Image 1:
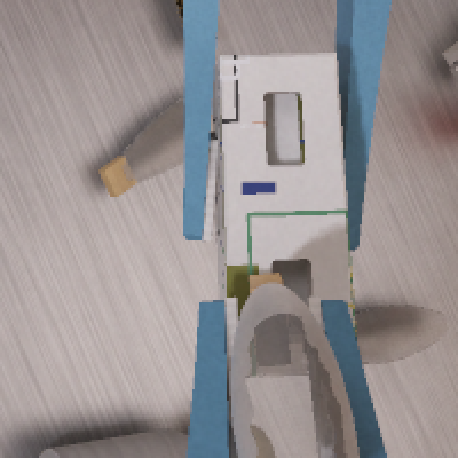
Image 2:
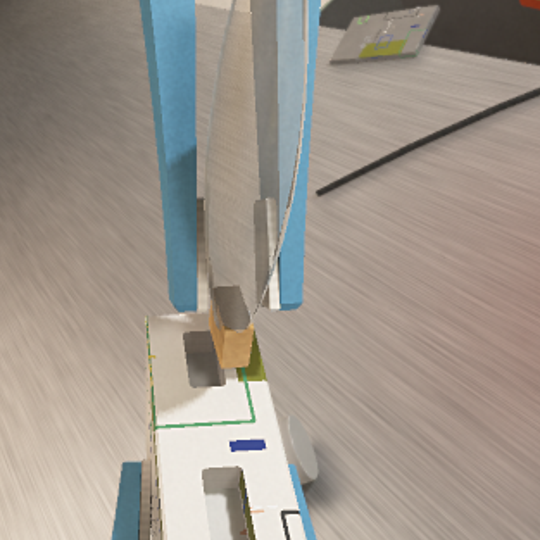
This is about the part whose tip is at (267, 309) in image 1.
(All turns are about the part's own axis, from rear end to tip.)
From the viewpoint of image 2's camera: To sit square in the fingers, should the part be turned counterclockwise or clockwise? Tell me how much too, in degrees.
clockwise, 4°
